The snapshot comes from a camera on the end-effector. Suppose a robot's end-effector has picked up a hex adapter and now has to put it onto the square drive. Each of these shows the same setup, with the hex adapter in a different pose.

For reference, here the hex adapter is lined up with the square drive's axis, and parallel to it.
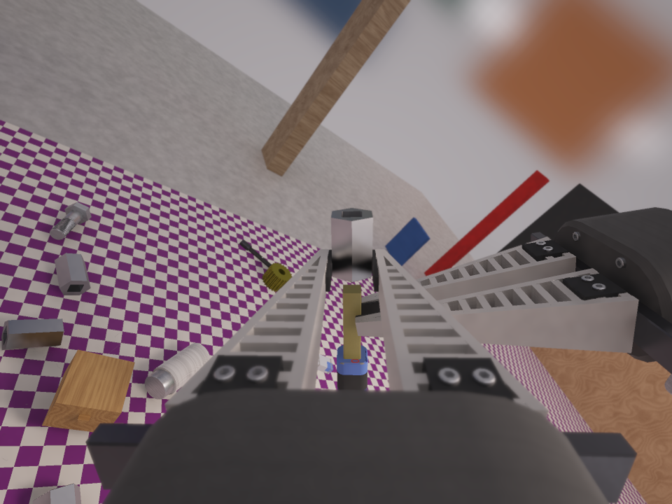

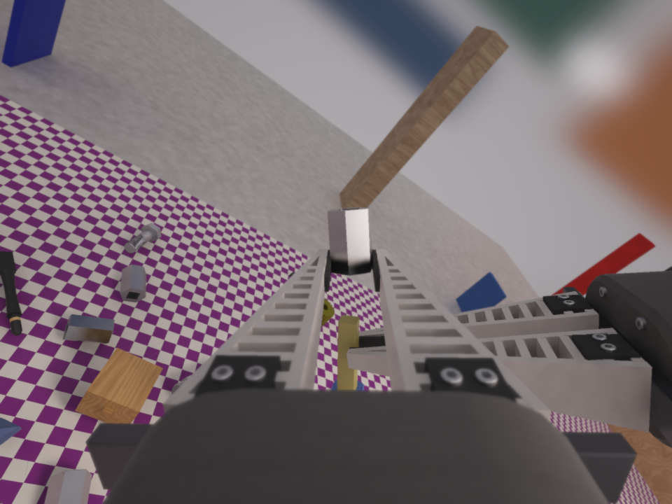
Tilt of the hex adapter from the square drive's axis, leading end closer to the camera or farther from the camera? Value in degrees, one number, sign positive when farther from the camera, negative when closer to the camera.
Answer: -5

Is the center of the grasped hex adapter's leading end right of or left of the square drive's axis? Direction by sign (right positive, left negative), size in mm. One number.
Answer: 1.1

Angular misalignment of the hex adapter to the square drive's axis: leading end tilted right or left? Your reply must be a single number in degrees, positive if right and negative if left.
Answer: 5

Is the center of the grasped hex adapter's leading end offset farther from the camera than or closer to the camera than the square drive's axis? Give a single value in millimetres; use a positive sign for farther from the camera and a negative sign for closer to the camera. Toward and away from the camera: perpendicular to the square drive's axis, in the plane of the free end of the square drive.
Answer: 1.4
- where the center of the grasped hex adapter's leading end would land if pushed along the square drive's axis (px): [351, 318]
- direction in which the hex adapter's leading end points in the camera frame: [0.06, 0.98, 0.18]

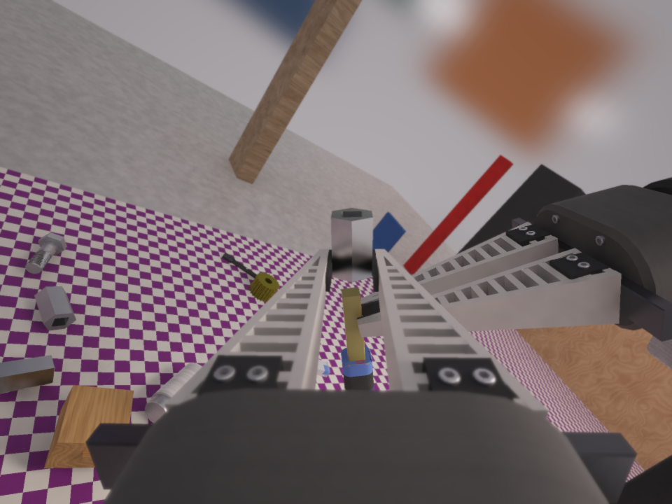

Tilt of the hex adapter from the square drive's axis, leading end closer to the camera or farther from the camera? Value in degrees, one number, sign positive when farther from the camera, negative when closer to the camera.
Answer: 0

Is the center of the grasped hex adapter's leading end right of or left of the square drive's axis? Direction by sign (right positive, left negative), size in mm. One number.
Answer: 1.5

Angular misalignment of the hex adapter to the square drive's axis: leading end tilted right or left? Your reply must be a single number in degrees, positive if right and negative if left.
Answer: -4

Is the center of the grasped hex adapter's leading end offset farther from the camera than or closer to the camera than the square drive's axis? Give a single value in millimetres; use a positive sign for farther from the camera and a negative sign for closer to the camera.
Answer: -2.5
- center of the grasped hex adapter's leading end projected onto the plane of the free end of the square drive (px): [353, 294]
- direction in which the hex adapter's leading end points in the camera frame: [0.02, 0.93, 0.38]

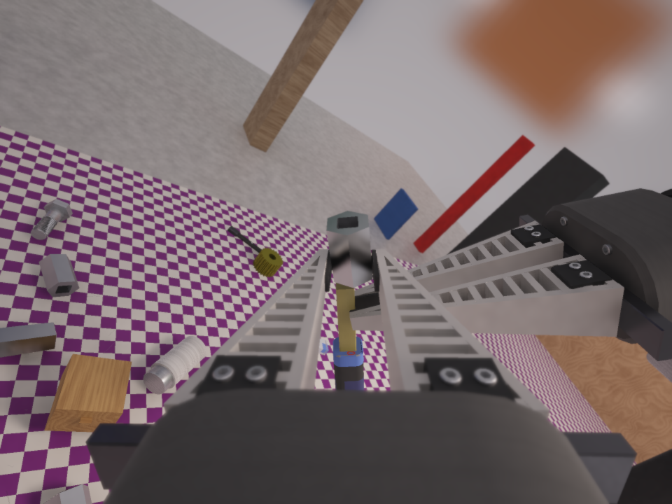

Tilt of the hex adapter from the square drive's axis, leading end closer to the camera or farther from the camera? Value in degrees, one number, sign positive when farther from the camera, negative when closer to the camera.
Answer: 9

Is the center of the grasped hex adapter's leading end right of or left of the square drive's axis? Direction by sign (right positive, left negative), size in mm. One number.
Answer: 4.5

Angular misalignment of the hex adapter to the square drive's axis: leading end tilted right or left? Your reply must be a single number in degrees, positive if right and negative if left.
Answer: 4

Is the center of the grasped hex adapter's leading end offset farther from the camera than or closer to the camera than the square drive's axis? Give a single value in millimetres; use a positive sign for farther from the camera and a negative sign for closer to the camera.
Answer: 0.2
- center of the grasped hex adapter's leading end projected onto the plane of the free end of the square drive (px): [353, 283]
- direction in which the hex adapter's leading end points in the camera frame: [0.11, 0.81, 0.57]

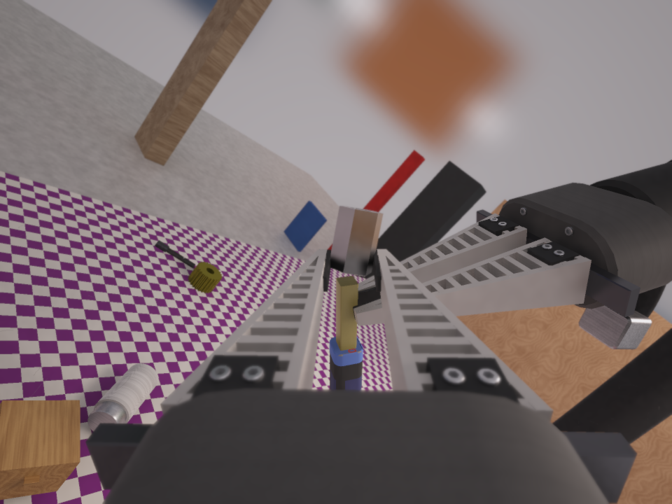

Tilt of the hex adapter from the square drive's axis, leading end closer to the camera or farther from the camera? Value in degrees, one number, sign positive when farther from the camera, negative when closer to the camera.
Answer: -16

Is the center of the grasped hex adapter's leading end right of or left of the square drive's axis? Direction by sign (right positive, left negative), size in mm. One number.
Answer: 1.4

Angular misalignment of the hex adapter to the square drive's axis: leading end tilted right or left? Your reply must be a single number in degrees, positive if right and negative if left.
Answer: -10

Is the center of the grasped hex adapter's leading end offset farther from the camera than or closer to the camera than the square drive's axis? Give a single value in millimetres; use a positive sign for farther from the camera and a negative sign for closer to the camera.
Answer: -3.0
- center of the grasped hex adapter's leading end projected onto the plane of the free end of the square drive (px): [349, 283]
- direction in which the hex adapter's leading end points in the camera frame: [-0.18, 0.97, 0.16]

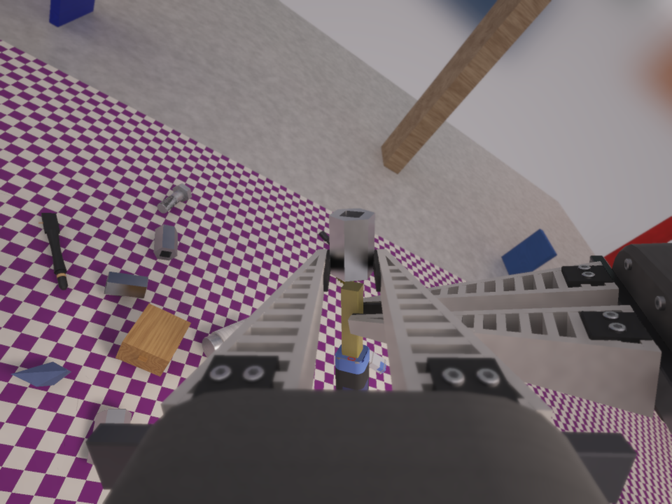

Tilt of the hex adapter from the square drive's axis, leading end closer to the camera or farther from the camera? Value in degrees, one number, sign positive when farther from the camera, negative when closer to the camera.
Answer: 0

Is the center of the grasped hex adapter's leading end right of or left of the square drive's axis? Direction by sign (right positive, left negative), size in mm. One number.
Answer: 0.0

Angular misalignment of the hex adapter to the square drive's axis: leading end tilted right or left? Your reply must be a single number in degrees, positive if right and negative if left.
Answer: 0

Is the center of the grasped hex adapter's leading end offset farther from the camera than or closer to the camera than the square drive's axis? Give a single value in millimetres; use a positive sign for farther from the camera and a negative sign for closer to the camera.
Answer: -0.1
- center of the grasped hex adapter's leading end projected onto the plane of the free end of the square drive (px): [352, 286]
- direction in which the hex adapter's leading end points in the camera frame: [0.02, 0.93, 0.38]

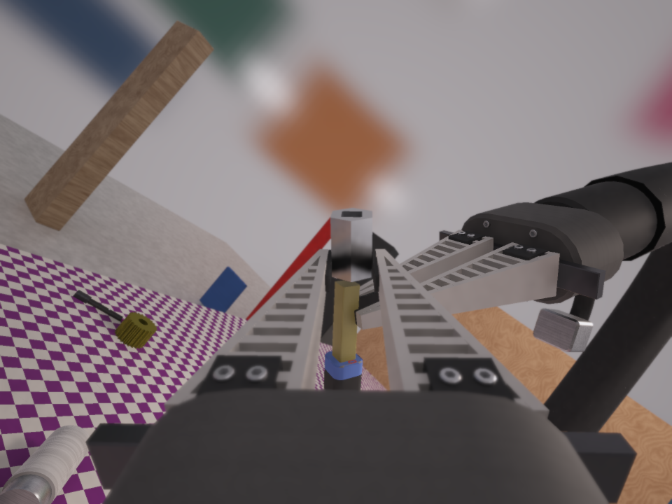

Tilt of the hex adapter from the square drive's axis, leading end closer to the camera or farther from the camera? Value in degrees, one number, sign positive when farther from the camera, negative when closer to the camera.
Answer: 9

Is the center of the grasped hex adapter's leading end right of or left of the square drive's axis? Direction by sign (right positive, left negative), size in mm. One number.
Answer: 2.0

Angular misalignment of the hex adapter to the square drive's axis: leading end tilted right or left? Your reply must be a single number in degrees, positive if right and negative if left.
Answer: 3

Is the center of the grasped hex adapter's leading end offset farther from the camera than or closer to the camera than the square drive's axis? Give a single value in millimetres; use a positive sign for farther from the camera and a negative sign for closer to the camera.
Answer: 3.0
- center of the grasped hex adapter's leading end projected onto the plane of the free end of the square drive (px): [351, 281]
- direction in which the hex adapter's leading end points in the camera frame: [0.02, 0.93, 0.38]
